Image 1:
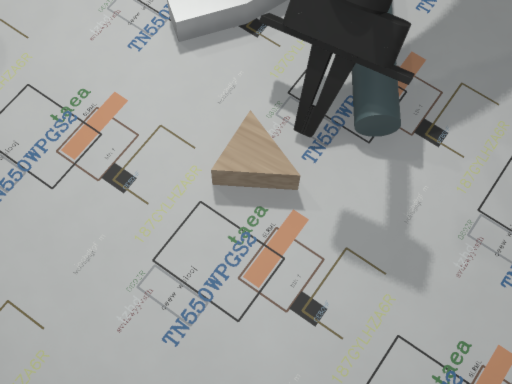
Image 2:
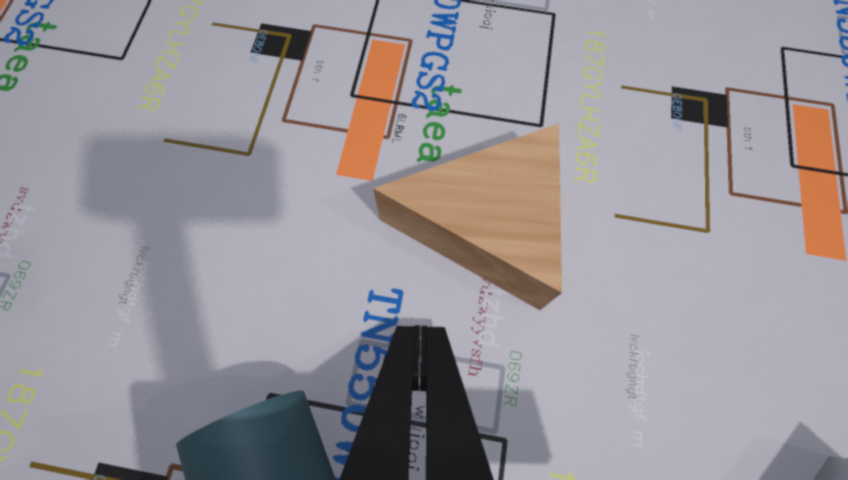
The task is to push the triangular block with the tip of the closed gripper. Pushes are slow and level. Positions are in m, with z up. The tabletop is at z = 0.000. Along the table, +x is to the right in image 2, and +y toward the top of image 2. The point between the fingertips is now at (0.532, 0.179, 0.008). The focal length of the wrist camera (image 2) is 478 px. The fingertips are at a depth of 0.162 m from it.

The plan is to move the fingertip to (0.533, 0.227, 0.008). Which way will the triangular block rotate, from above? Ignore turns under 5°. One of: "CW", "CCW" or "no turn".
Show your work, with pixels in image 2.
The push goes from (420, 332) to (424, 203).
In image 2, it goes mostly up.
The center of mass is at (491, 214). Projected to the push's height, it's at (489, 220).
The push's line passes left of the center of mass.
Pushing up, left of the center of mass, turns it clockwise.
Answer: CW
